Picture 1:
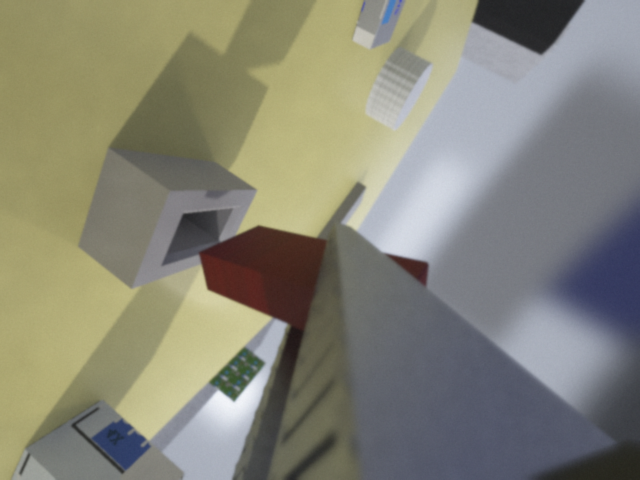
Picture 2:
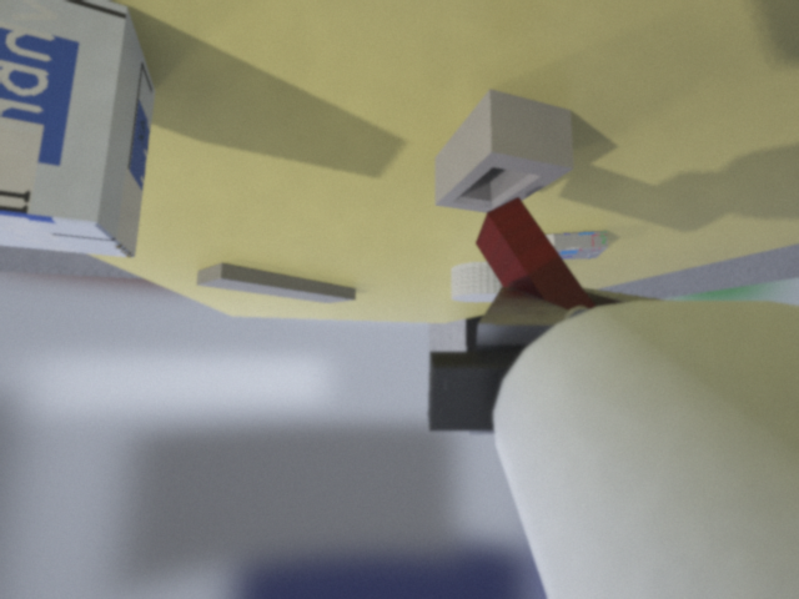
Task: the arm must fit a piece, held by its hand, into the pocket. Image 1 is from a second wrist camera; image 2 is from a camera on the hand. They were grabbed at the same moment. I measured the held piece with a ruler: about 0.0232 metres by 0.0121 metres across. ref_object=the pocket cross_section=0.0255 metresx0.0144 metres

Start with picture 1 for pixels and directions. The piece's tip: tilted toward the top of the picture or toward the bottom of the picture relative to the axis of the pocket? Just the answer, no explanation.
down
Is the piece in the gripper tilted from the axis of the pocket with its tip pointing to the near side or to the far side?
far side
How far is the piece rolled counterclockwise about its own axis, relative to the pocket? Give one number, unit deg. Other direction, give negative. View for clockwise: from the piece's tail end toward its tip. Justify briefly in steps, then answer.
Across its tip, its midline runs from [230, 238] to [236, 270]
Matched to the pocket, that would run from [235, 237] to [232, 272]
So it's rolled about 18° counterclockwise
Final answer: 18
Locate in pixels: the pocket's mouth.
[206, 232]
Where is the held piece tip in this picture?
[233, 254]
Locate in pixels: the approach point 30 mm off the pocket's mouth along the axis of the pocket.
[281, 286]
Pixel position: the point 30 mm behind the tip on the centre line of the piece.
[313, 279]
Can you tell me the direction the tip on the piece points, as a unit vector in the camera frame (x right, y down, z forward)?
[-0.84, -0.19, 0.51]
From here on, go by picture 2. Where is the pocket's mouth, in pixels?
[492, 190]
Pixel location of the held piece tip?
[494, 220]
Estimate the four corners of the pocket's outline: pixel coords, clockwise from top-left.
[458, 201], [494, 170], [532, 177], [491, 206]
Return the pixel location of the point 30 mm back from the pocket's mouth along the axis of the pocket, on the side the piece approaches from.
[494, 271]
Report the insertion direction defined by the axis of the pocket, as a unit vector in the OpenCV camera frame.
[0.01, -0.99, 0.15]
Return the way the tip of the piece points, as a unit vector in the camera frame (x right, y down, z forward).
[-0.46, -0.85, 0.26]
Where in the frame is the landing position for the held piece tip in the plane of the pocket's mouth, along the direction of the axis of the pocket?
[493, 188]
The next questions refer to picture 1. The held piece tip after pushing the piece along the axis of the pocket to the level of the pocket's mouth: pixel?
[204, 233]
